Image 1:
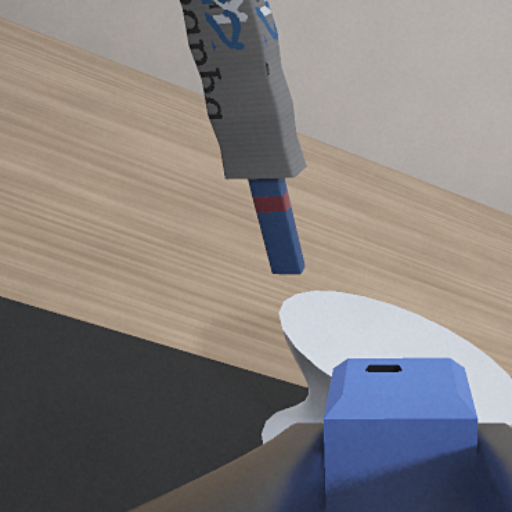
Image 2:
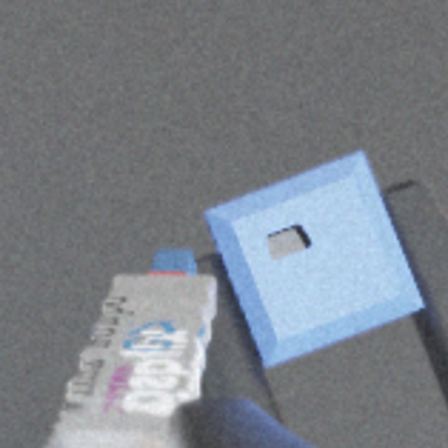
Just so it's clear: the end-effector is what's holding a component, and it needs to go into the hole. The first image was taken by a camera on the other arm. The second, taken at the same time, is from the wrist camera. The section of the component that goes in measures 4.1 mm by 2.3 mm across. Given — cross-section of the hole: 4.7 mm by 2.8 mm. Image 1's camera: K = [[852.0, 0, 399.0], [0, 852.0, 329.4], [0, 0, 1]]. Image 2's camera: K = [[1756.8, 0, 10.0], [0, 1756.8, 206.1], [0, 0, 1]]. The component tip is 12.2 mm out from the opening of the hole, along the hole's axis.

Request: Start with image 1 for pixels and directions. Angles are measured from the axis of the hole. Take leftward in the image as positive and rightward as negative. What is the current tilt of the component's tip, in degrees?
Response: -10°

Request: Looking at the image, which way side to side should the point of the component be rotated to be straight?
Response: Left

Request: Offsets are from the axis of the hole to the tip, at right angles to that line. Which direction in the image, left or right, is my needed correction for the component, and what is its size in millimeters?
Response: Right, 11.4 mm

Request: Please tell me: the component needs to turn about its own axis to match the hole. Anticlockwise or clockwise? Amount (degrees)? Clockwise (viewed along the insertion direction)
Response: 21 degrees anticlockwise

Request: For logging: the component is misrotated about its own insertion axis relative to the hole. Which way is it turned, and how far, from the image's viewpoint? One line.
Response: clockwise 21 degrees

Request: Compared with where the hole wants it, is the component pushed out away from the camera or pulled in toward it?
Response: Pushed out

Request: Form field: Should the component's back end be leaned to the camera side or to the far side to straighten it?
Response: The back end should be leaned 13° to the far side.

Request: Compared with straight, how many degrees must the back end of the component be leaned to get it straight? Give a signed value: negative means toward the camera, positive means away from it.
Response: +13°

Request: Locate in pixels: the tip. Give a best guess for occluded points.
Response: (290, 270)

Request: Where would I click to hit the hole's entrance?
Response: (383, 368)

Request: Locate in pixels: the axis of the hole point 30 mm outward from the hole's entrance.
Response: (382, 122)

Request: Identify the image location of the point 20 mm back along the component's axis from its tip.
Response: (251, 112)

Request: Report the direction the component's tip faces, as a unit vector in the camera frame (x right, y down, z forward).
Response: [0.15, 0.85, 0.50]

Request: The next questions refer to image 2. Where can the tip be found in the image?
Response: (174, 260)

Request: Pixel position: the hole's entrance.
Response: (287, 241)

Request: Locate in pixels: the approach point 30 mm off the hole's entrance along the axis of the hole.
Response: (304, 228)

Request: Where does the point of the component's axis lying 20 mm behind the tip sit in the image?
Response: (157, 318)

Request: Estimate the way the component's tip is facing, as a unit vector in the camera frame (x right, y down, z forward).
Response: [0.17, -0.22, 0.96]

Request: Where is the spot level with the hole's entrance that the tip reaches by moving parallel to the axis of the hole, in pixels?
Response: (176, 263)

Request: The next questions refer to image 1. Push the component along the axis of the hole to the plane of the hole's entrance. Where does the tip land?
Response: (293, 363)

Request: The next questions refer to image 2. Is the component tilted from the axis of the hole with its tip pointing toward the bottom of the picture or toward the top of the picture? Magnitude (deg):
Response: 16 degrees up

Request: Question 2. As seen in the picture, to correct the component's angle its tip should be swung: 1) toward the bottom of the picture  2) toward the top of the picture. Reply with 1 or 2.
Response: 1

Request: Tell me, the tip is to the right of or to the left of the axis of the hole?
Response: left
